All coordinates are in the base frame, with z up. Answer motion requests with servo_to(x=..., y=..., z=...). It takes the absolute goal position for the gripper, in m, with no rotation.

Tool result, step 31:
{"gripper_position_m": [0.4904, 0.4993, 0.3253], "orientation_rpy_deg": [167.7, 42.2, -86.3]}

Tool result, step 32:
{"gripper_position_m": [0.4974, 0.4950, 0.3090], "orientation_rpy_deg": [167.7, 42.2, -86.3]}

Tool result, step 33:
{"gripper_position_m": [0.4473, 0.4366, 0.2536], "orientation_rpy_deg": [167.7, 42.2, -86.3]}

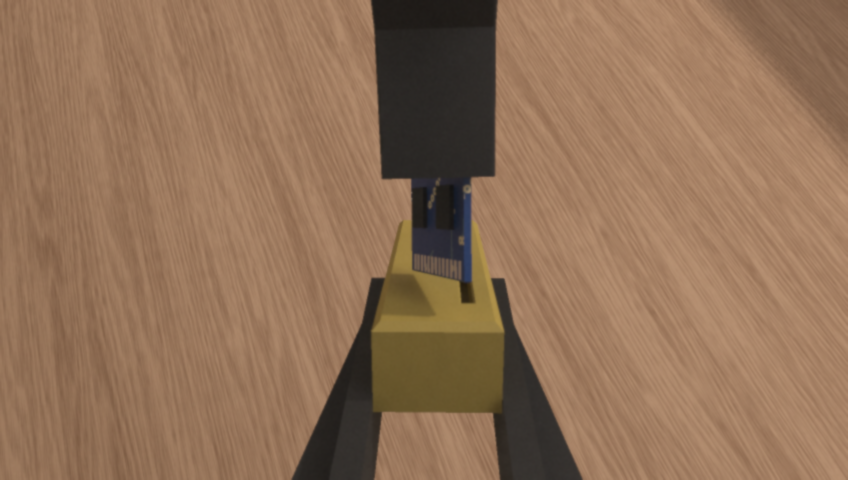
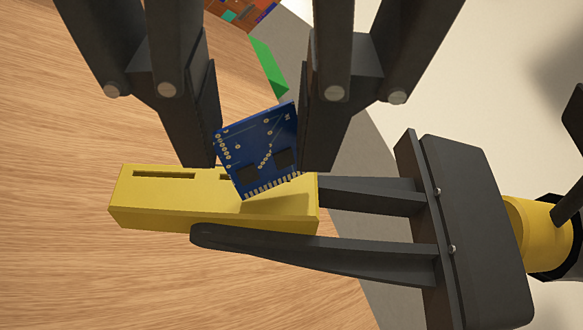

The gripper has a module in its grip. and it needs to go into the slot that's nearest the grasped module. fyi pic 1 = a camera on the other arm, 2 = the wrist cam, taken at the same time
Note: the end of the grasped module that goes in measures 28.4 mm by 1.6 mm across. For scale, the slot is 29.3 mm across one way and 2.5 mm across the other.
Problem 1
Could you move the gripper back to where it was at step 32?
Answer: servo_to(x=0.4974, y=0.4950, z=0.3090)
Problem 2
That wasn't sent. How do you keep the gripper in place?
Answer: servo_to(x=0.4473, y=0.4366, z=0.2536)
